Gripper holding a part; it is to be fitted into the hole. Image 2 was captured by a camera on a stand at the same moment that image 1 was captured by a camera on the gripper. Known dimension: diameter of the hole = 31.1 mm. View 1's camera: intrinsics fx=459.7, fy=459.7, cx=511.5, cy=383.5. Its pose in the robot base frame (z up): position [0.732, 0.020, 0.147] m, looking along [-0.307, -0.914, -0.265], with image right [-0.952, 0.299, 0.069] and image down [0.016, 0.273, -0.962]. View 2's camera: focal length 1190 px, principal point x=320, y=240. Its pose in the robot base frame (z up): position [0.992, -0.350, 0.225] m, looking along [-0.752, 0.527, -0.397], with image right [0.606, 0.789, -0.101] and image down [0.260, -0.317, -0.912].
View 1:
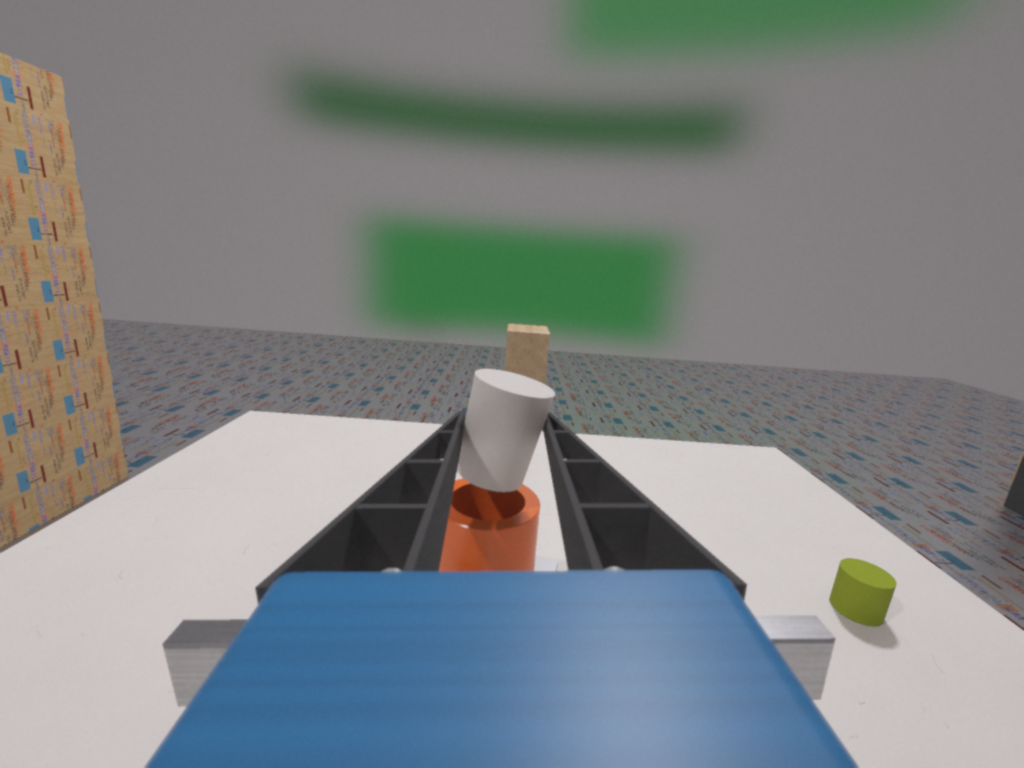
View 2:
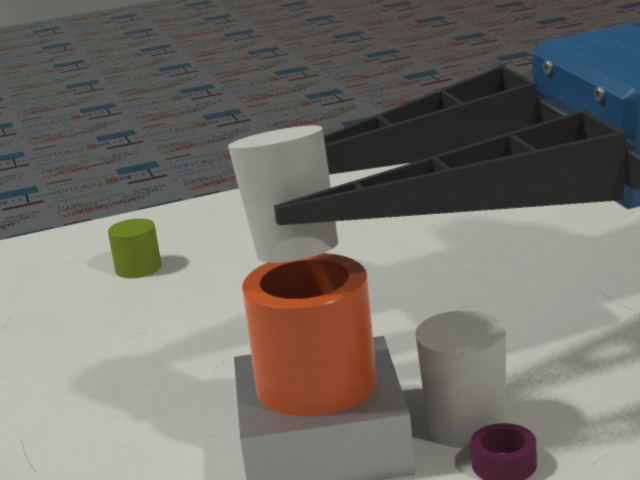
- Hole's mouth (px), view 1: x=488, y=499
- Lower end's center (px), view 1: x=489, y=473
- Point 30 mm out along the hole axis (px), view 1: x=492, y=431
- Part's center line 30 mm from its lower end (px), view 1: x=508, y=405
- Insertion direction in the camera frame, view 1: [-0.07, 0.96, 0.27]
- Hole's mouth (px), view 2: x=304, y=278
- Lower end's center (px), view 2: x=297, y=249
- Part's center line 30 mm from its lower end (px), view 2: x=280, y=164
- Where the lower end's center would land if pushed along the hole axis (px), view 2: x=301, y=279
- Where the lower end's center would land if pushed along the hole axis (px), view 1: x=488, y=498
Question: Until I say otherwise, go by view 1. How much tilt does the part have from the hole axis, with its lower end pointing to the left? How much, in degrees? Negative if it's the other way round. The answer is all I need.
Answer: 11.2
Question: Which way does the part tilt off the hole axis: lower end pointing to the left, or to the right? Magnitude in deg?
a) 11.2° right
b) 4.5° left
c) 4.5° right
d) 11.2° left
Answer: d
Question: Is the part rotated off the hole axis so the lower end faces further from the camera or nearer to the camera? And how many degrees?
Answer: Nearer, 1.1°
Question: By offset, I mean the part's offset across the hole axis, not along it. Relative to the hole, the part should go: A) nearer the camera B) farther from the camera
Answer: A
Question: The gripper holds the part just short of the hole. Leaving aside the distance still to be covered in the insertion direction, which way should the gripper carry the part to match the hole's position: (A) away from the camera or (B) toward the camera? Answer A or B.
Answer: B
